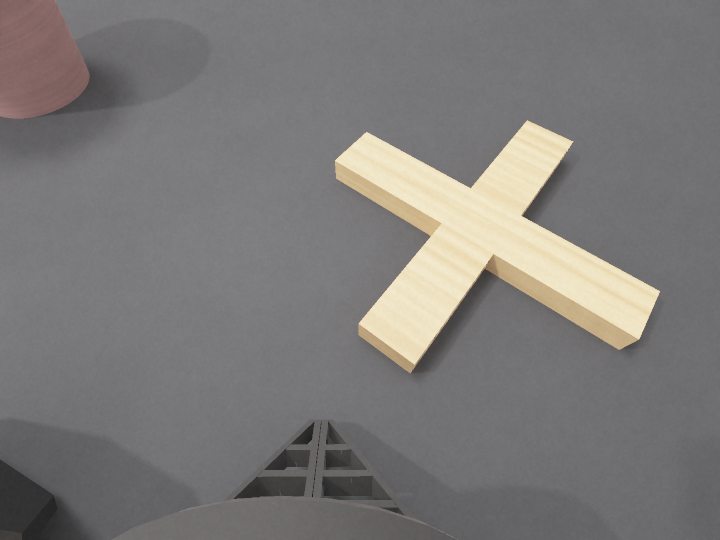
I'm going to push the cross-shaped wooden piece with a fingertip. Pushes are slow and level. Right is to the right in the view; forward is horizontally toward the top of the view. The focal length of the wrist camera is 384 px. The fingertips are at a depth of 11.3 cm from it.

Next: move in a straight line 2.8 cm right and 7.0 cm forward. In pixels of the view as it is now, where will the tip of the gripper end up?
(404, 232)

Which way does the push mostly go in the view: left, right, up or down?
up

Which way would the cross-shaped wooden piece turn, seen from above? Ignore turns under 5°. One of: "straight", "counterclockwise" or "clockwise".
clockwise

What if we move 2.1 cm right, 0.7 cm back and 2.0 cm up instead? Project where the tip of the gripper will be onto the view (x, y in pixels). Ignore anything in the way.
(401, 445)

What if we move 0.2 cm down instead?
(320, 427)

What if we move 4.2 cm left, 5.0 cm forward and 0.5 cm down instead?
(214, 284)
